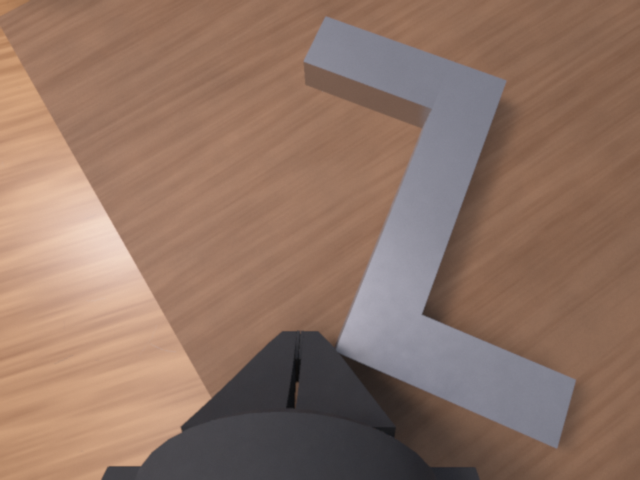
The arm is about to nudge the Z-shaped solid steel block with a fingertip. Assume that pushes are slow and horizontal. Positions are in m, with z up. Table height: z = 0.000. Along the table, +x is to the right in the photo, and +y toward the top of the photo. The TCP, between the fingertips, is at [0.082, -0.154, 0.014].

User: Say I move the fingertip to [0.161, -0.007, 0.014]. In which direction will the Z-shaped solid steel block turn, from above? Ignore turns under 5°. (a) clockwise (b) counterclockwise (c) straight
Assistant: a
